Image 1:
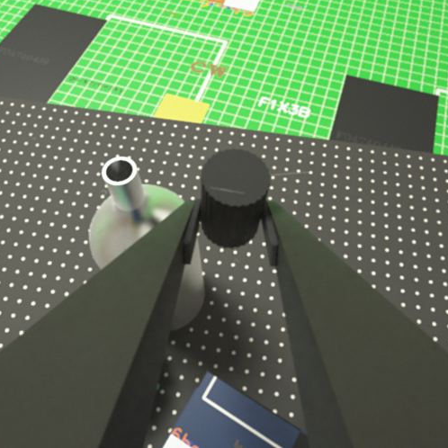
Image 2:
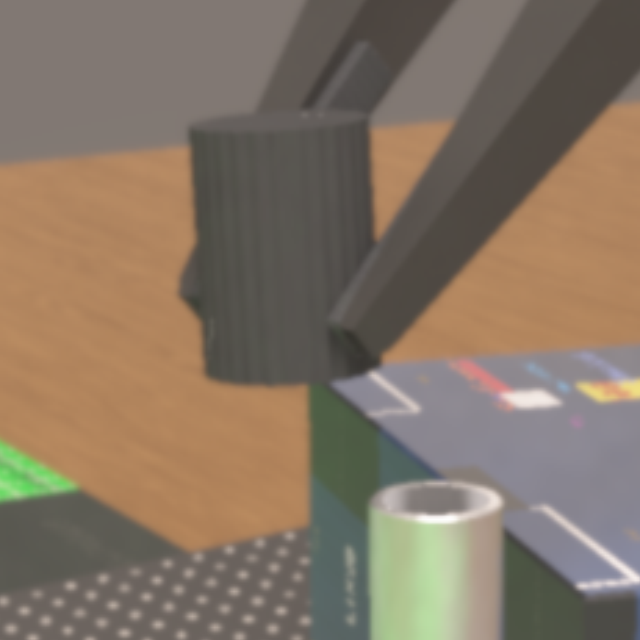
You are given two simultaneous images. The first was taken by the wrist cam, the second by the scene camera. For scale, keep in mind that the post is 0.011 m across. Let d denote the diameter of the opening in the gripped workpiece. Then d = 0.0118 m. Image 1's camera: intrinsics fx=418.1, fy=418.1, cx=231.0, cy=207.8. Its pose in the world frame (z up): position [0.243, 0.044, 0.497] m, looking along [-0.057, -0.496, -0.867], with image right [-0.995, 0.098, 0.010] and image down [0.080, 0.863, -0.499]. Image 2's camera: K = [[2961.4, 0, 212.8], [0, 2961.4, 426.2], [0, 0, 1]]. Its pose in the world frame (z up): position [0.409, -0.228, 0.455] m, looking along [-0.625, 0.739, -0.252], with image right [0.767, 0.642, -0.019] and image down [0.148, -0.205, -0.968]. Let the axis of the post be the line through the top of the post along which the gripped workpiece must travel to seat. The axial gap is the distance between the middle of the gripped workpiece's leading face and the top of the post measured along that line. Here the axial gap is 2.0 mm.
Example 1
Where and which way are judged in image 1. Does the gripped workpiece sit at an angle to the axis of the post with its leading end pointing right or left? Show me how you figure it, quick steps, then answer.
Leading end at [229, 222]
20 mm back along its center line: [234, 184]
If it were straight, that would be at [230, 184]
The difference has a component of 4.6 px right
At about 3.91 px/mm, that's 4.6 / 3.91 = 1.2 mm
Its top leans asin(1.2 / 20) = 3° that way, so its leading end points left
Answer: left

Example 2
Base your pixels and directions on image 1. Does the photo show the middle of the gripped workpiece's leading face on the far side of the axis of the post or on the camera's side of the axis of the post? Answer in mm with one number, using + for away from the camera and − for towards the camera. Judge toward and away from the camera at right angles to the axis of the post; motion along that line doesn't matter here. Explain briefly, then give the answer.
Image 1: leading end at [229, 222], post at [119, 170]
Image 2: leading end at [293, 368], post at [436, 499]
Let g be the gap along the axis, d the offset away from image 1's camera, and s the offset to the right in image 1
s ≈ 29.6 mm
In image 1 it looks -24.5 mm out along the axis: 0.61 g + 0.78 d - 0.14 s = -24.5
In image 2 it looks 12.5 mm out along the axis: 0.96 g - 0.25 d + 0.13 s = 12.5
Solving: g = 1.8 mm, d = -27.5 mm
Answer: -27.5

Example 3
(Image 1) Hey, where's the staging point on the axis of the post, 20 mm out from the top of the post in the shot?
[103, 129]

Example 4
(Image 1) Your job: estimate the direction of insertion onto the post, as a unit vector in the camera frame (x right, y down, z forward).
[-0.01, 0.50, 0.87]

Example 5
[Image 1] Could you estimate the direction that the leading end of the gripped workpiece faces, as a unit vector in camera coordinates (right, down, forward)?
[-0.07, 0.50, 0.86]

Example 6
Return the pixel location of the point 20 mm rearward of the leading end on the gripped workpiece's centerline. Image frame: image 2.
[281, 161]

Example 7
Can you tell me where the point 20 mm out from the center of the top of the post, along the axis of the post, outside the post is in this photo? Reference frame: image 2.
[436, 263]

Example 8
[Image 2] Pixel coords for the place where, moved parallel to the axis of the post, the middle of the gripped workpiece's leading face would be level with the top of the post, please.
[293, 389]

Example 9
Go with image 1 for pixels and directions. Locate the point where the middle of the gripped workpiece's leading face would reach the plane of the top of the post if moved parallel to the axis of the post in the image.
[229, 225]
